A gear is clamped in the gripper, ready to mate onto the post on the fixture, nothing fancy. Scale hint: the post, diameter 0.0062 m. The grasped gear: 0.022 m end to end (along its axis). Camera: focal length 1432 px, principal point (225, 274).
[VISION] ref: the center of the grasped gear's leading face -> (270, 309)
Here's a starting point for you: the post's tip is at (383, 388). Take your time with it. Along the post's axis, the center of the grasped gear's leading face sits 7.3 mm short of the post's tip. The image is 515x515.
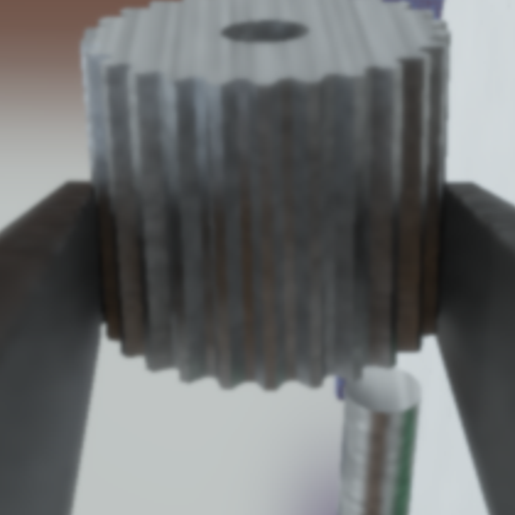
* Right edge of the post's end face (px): (422, 390)
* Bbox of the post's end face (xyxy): [345, 365, 422, 412]
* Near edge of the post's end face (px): (383, 412)
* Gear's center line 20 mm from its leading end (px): (265, 61)
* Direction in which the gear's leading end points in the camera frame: [0.03, 0.91, 0.41]
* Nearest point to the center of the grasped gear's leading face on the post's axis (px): (389, 314)
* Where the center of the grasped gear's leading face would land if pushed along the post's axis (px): (269, 383)
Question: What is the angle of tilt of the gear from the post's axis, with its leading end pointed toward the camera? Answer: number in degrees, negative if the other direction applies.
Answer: +9
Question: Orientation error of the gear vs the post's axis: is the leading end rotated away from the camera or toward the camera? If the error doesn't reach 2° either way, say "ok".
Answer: Toward
